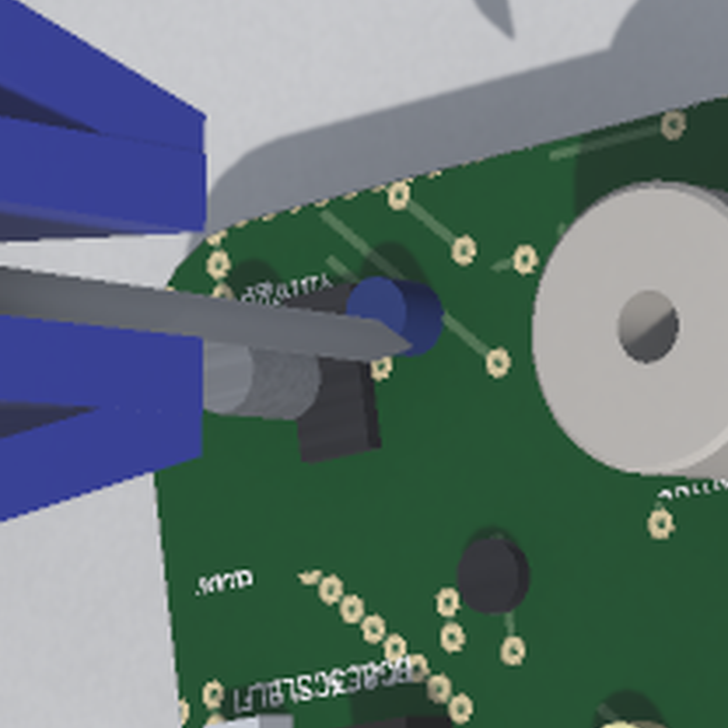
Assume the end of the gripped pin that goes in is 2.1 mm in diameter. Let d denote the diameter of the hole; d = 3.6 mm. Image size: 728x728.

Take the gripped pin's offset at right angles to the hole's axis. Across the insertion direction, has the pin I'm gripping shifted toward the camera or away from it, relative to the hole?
It has shifted away from the camera.
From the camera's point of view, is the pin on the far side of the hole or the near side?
The far side
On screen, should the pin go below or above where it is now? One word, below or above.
above
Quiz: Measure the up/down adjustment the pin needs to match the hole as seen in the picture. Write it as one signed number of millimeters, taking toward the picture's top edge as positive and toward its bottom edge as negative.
+2.4 mm
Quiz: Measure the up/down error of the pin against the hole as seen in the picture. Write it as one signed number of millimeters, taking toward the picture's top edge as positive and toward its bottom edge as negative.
-2.4 mm
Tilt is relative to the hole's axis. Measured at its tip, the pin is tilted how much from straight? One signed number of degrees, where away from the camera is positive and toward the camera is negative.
+3°
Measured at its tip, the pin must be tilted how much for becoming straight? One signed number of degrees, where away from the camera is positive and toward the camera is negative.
-3°
